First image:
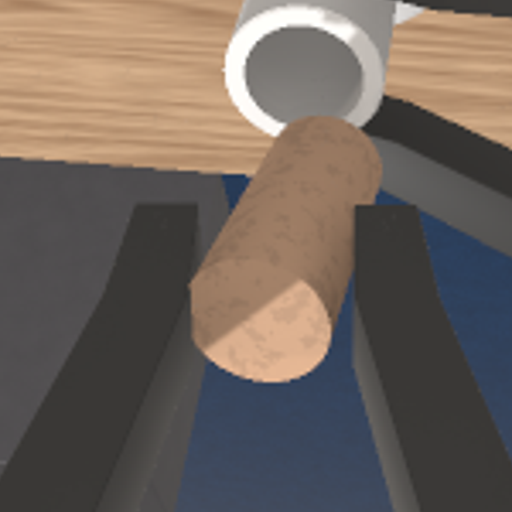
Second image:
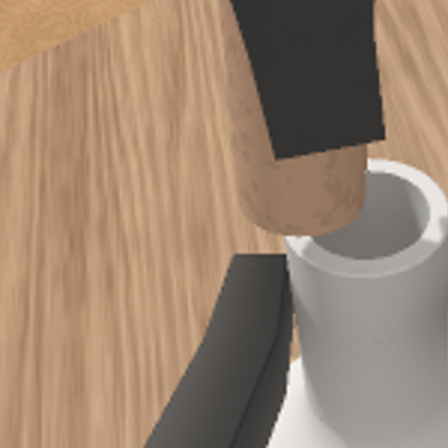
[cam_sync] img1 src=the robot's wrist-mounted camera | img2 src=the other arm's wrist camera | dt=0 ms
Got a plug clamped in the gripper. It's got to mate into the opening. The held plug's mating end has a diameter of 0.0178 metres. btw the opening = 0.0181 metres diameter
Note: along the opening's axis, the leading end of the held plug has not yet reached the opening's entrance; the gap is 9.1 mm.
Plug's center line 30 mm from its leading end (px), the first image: (274, 282)
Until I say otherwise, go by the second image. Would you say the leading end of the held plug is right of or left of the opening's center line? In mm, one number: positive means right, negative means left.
-8.7
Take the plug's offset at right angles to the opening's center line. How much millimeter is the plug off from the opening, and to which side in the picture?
8.7 mm to the left
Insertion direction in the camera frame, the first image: [0.10, -0.60, 0.79]
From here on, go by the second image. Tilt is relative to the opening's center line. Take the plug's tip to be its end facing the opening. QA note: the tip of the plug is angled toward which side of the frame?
Left
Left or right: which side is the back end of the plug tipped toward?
Right
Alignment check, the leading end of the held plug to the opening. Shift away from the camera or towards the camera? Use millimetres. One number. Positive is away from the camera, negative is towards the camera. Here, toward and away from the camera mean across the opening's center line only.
5.2
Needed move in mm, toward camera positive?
-5.2 mm
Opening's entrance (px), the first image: (303, 78)
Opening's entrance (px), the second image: (367, 213)
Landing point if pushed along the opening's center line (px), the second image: (307, 244)
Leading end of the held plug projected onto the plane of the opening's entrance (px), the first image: (332, 131)
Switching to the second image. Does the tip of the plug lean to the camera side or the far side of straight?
It leans to the camera side, by 7°.
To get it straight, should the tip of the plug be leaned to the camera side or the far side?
Lean it 7° to the far side.
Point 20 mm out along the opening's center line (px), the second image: (360, 104)
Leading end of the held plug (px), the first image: (326, 165)
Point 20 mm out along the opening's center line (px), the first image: (285, 155)
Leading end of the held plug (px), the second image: (302, 197)
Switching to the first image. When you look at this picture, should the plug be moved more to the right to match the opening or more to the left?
left
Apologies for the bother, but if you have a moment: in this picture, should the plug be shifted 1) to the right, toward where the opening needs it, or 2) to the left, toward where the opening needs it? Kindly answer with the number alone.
2
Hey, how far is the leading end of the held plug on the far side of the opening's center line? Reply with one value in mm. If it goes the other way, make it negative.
8.2
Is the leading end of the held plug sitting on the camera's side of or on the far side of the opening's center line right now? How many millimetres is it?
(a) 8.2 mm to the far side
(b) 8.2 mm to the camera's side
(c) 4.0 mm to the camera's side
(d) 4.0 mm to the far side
a
